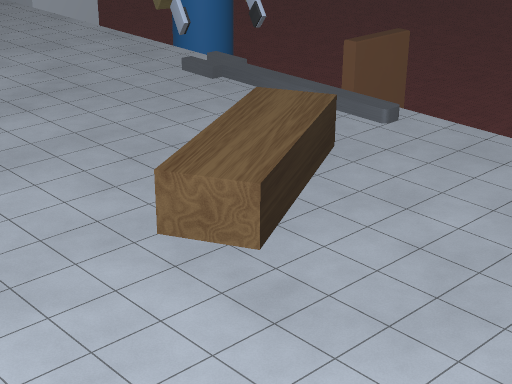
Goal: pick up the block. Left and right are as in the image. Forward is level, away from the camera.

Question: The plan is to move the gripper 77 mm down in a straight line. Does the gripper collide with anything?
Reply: Yes.
